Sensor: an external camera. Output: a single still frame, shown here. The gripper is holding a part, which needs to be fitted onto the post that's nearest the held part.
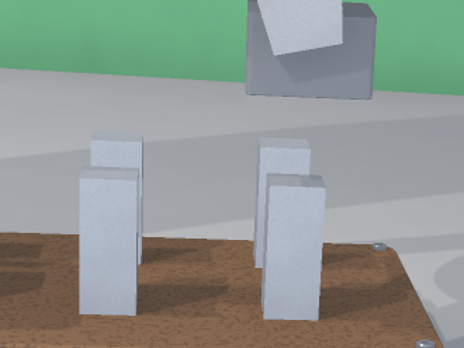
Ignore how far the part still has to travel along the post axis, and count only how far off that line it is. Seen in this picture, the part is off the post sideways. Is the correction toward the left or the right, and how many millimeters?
Toward the left, 1.6 mm
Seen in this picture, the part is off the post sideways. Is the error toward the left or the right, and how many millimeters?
Toward the right, 1.6 mm
